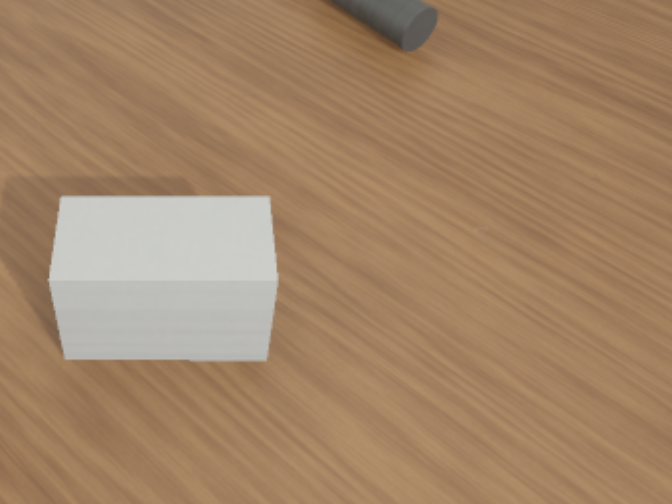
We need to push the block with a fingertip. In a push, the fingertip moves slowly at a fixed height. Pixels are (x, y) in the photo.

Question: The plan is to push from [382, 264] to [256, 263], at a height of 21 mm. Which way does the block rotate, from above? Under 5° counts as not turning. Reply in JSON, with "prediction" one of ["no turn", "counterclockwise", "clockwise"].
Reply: {"prediction": "no turn"}
